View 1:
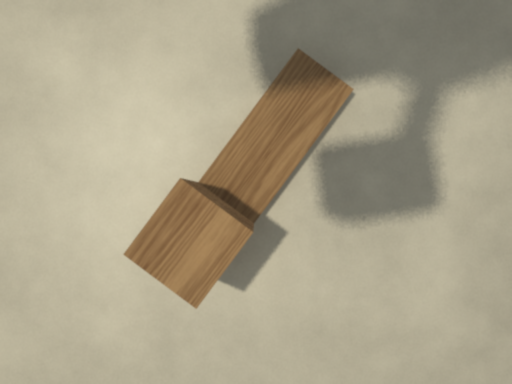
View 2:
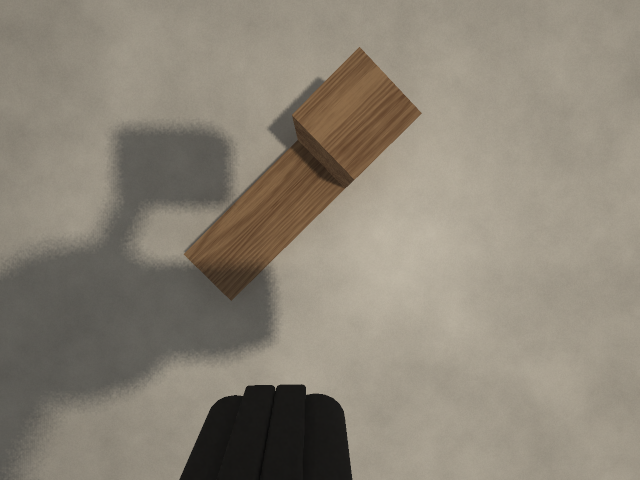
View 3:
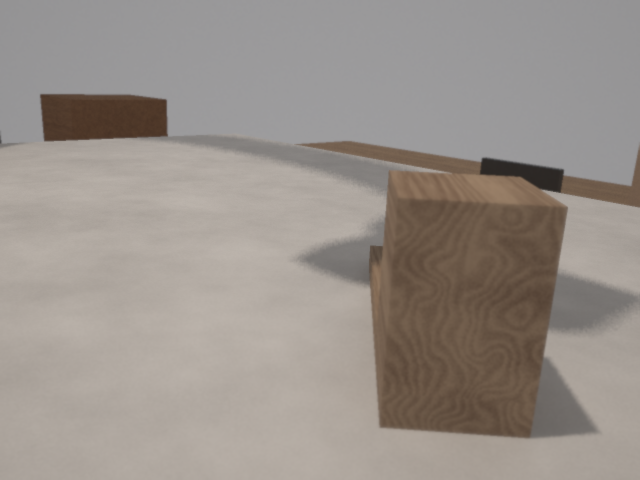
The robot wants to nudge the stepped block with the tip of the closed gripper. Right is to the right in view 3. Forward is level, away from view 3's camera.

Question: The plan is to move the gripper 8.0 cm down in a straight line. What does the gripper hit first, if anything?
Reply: Nothing
